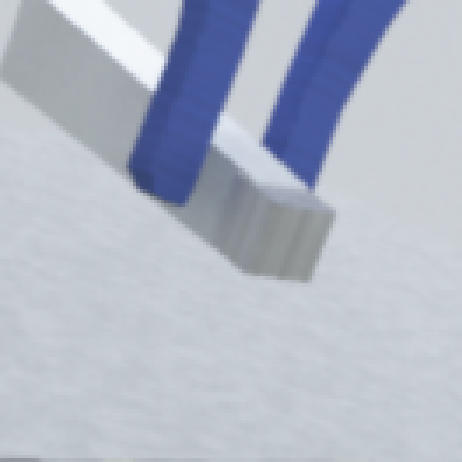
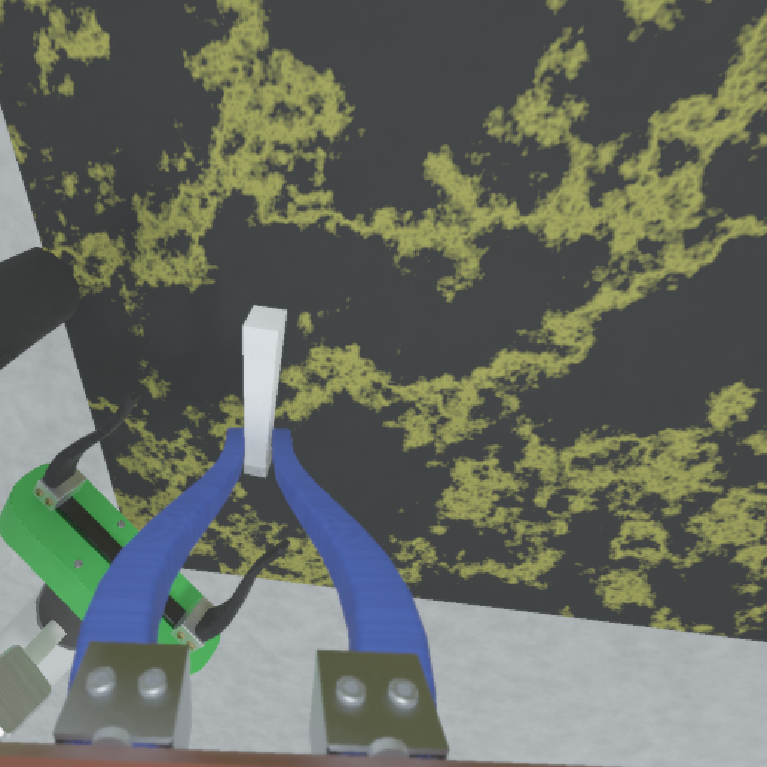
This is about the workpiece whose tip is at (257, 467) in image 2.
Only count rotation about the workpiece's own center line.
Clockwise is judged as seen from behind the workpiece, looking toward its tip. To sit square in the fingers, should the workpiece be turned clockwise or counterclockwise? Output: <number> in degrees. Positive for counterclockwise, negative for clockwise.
12
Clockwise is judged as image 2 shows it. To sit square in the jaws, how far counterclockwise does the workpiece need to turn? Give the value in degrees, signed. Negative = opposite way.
12
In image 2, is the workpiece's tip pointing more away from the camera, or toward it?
Away
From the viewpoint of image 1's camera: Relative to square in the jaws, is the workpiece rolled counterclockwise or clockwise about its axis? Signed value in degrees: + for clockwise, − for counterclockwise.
-12
